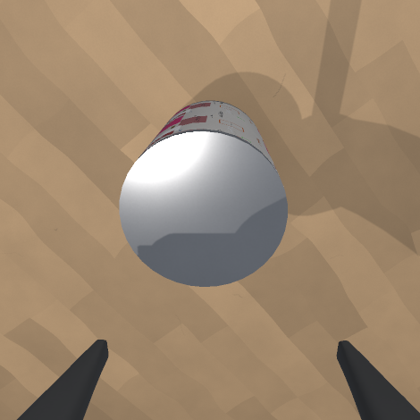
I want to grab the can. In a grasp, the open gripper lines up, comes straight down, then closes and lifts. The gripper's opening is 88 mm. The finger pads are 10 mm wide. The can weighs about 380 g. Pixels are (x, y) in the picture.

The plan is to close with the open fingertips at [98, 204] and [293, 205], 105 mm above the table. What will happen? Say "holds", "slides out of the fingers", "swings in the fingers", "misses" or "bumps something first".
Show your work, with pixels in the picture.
Way in: clear.
The fingers overlap it by 5 mm from their tips.
Width at the pads: 73 mm
Once gripped, the pads press on it head-on.
Weight: about 380 g
Center of mass: [208, 177], 3 mm horizontally from the middle of where it's gripped
The pads can hold that.
Answer: holds
